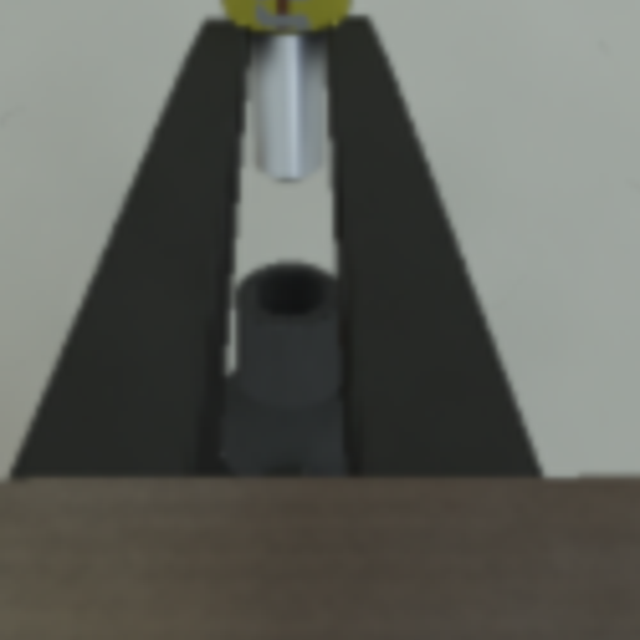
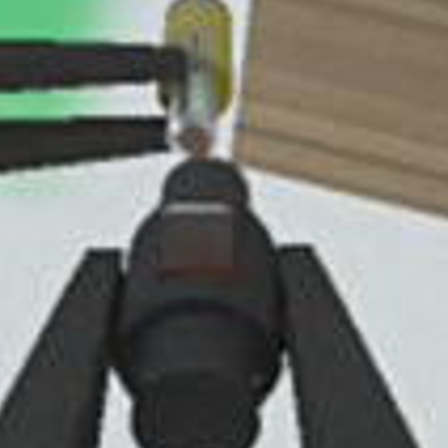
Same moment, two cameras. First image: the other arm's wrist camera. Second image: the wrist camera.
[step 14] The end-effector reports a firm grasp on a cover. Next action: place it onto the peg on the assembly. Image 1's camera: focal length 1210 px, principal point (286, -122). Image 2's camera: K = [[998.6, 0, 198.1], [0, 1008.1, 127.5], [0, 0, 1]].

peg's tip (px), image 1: (289, 170)
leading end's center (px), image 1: (289, 292)
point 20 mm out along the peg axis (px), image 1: (290, 292)
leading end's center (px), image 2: (205, 194)
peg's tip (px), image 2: (192, 139)
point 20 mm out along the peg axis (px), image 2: (189, 188)
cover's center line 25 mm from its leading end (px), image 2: (201, 274)
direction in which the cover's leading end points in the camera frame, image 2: [0.03, -0.43, 0.90]
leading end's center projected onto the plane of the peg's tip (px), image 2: (206, 140)
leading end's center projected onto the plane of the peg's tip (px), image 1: (287, 159)

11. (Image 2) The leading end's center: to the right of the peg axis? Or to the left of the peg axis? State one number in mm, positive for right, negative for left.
2.8

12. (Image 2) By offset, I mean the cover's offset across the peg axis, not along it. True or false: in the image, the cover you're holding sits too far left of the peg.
False

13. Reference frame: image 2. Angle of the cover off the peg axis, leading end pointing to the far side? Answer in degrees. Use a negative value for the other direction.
0
